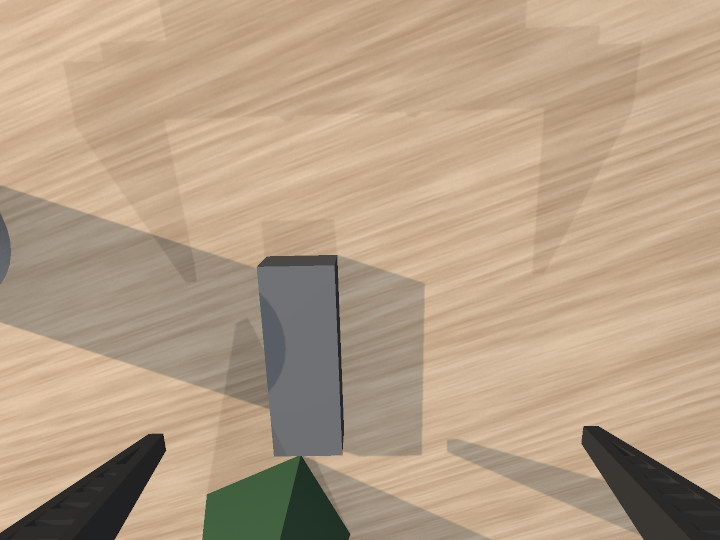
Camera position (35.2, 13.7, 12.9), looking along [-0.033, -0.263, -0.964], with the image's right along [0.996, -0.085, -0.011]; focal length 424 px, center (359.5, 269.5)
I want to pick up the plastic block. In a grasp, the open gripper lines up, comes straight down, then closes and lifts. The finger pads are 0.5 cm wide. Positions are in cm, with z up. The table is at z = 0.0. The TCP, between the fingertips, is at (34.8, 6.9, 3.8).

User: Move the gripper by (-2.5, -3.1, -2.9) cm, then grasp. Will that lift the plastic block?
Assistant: No

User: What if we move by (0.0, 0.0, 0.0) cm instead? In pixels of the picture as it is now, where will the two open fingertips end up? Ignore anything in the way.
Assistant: (163, 443) and (583, 436)
